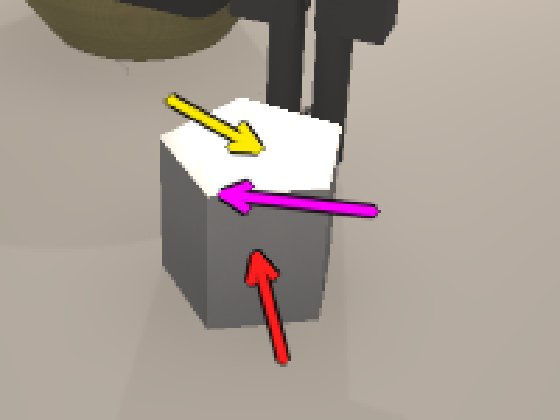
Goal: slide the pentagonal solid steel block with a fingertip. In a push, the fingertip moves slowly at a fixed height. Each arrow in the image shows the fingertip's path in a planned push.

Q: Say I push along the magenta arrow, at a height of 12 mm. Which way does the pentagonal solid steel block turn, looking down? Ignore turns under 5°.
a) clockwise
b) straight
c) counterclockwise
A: c
